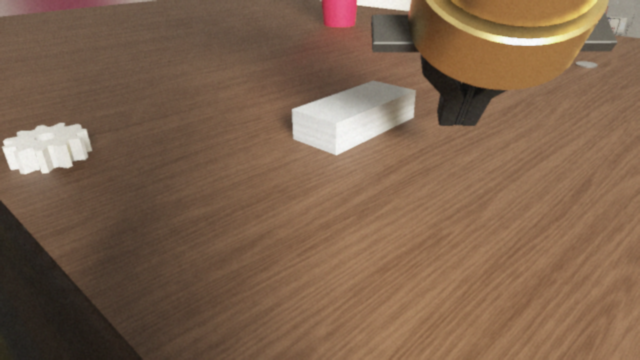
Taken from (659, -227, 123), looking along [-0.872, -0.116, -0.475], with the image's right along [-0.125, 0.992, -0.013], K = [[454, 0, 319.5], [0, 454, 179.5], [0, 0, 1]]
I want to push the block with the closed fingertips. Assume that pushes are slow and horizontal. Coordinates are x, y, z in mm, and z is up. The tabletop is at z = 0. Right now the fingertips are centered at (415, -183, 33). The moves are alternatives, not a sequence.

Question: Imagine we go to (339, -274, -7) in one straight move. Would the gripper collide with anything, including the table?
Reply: Yes

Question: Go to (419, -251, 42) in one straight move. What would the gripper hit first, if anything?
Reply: Nothing

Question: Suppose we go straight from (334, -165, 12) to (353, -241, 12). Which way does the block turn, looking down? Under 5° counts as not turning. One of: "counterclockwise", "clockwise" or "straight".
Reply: counterclockwise

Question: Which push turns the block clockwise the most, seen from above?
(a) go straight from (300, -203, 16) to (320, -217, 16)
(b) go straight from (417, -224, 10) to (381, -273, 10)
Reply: (b)

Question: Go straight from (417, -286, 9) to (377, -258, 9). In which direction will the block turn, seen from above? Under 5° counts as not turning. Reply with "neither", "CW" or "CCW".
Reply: neither

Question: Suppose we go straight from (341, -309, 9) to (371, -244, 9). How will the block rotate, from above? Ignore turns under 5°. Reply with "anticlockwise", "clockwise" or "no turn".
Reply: anticlockwise

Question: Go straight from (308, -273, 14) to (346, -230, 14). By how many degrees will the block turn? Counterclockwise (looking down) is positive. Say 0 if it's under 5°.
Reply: -42

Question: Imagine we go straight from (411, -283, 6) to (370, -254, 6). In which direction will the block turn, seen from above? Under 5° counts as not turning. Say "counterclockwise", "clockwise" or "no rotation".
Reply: no rotation

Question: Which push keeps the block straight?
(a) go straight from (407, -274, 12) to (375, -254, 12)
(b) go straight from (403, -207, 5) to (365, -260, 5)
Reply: (a)

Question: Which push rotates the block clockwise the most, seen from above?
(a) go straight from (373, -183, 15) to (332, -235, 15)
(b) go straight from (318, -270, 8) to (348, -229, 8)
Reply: (b)

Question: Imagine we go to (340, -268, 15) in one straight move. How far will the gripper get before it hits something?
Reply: About 61 mm
